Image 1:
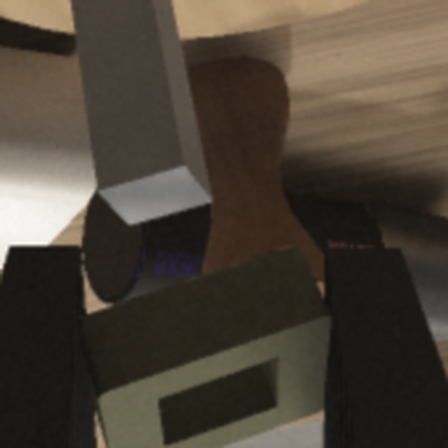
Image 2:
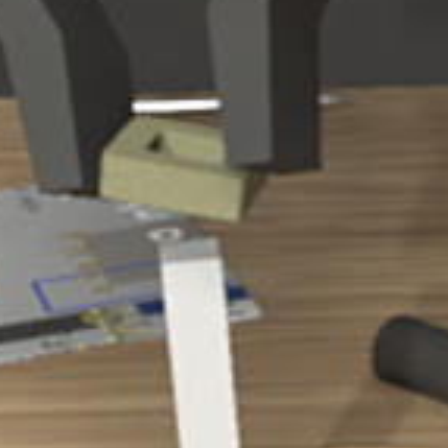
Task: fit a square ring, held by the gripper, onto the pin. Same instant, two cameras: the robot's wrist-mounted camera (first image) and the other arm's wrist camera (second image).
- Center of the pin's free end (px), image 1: (156, 196)
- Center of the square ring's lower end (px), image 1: (192, 329)
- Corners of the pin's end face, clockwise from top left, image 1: (97, 191), (184, 166), (212, 201), (128, 225)
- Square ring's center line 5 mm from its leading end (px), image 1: (217, 395)
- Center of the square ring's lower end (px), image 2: (185, 190)
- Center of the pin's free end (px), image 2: (189, 251)
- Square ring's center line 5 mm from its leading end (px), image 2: (189, 150)
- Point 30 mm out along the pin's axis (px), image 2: (165, 14)
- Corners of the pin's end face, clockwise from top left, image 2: (158, 243), (216, 238), (220, 259), (161, 264)
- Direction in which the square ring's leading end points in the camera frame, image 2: [-0.15, 0.88, 0.44]
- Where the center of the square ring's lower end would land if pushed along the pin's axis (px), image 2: (192, 260)
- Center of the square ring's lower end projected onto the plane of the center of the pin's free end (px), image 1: (171, 211)
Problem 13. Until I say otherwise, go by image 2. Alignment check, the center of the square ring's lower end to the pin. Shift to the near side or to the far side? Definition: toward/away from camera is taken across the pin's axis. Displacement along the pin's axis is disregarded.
Far side
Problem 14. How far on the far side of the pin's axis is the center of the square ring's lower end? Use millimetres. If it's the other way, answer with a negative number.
-3.2
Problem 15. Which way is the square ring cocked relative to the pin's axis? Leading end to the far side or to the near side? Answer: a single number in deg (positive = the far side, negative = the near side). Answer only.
0
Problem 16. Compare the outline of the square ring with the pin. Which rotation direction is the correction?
Counterclockwise
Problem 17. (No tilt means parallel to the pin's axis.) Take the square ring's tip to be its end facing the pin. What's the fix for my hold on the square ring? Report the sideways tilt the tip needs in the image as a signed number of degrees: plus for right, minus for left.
11°
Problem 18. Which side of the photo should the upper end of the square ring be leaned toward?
The left.
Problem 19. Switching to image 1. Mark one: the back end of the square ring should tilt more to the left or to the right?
left
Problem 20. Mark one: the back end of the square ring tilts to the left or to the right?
right
